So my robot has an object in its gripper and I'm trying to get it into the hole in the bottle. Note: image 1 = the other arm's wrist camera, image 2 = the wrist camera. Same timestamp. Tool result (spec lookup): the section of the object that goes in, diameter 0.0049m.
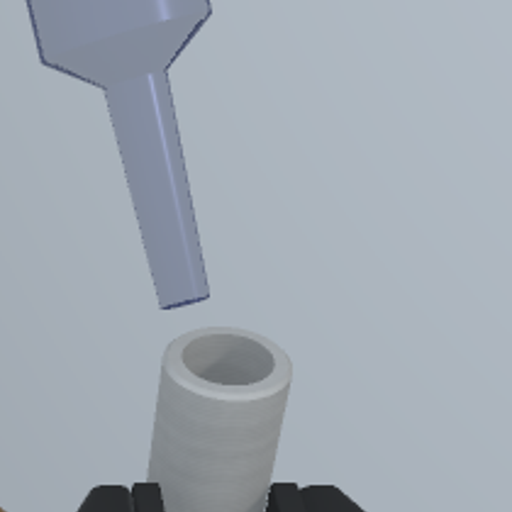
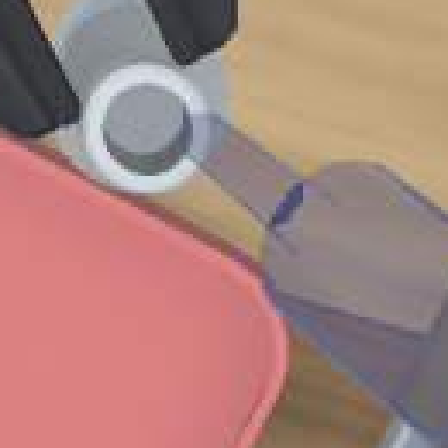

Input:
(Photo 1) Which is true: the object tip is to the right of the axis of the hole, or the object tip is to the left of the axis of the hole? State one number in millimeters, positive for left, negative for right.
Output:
3.9
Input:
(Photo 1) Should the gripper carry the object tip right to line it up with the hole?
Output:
Yes
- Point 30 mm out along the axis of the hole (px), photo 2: [161, 172]
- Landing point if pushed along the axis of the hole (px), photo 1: [179, 346]
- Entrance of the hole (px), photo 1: [228, 359]
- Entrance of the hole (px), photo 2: [147, 129]
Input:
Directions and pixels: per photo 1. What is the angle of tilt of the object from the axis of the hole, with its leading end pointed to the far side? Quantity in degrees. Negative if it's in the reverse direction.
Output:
-25.1
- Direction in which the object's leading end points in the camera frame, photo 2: [-0.55, -0.55, 0.63]
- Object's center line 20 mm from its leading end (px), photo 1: [126, 41]
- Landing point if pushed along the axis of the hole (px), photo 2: [197, 130]
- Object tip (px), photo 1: [185, 303]
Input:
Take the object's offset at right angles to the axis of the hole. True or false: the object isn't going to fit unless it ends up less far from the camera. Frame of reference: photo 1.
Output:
True
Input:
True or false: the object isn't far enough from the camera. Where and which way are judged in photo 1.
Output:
False
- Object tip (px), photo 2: [200, 134]
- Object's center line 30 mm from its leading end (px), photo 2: [410, 304]
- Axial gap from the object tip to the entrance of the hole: 4.0 mm
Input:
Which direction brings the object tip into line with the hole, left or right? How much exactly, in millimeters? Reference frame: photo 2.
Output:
Left, 4.1 mm
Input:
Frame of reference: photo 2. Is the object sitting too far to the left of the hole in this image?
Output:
No
